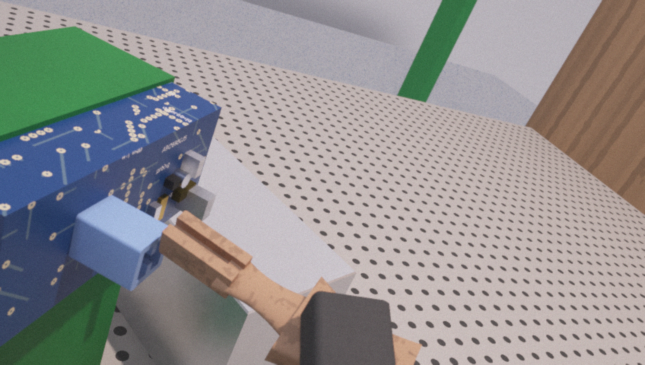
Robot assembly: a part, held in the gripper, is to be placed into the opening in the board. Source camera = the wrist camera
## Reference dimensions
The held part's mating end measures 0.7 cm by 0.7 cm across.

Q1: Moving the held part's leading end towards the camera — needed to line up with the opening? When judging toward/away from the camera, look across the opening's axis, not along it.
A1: No
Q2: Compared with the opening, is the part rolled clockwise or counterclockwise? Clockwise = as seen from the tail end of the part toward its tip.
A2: Counterclockwise
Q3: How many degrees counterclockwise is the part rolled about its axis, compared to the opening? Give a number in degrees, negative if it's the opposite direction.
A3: 18
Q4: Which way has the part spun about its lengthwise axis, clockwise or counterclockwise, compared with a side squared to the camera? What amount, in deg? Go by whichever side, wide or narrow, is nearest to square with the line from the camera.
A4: Clockwise, 31°
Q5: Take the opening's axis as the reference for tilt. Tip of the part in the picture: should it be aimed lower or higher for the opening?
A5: lower
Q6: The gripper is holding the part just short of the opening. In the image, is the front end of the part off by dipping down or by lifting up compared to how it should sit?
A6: up
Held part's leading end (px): [171, 230]
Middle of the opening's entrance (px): [151, 258]
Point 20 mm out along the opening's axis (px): [238, 307]
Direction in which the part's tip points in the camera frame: [-0.83, -0.54, 0.13]
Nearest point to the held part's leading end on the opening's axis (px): [157, 261]
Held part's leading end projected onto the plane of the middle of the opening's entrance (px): [166, 227]
